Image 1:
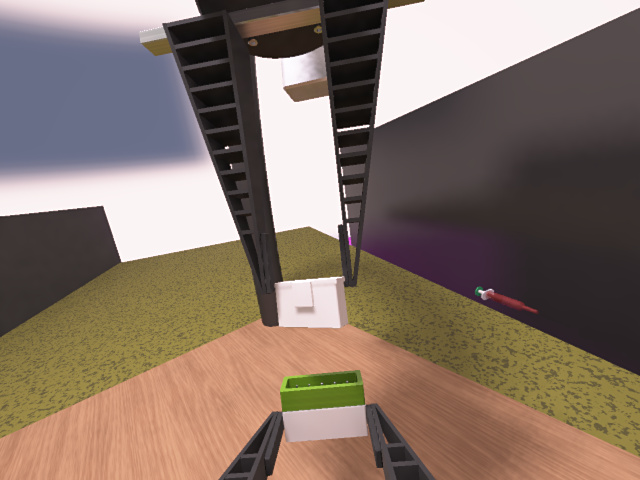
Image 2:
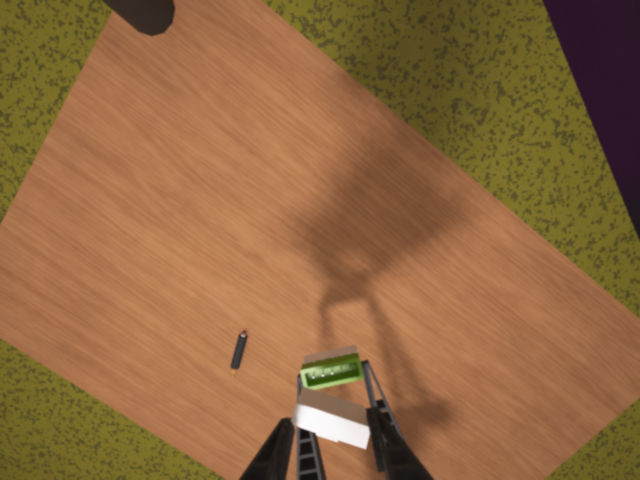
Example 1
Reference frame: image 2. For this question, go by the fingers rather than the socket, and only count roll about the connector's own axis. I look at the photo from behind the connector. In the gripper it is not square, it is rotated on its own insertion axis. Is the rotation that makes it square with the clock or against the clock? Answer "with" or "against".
against
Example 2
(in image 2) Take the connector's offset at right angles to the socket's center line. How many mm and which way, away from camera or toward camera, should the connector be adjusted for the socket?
2.6 mm toward the camera.
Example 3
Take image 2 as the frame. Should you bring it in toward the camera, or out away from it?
In toward the camera
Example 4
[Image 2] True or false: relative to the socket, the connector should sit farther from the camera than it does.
False
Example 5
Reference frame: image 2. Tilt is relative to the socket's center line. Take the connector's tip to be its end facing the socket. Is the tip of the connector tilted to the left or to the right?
The tip is tilted to the right.
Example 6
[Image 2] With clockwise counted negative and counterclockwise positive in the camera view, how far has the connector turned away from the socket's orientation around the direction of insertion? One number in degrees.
-28°
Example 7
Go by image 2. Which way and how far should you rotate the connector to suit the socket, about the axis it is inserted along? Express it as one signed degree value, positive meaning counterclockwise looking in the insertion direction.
+28°
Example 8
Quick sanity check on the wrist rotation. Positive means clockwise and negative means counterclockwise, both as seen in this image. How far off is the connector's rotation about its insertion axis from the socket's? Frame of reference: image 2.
28°
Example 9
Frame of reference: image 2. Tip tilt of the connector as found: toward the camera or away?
As found, the tip is tilted 6° away from the camera.
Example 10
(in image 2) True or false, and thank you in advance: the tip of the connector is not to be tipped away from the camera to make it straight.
True
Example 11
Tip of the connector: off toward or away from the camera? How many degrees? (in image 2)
Away, 6°
